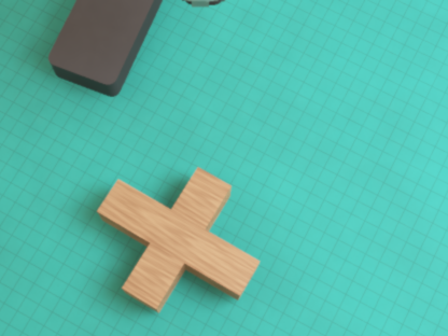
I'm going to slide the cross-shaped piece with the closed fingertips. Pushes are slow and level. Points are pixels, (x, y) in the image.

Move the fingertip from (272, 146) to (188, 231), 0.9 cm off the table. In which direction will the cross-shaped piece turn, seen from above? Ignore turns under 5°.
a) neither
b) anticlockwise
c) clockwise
a
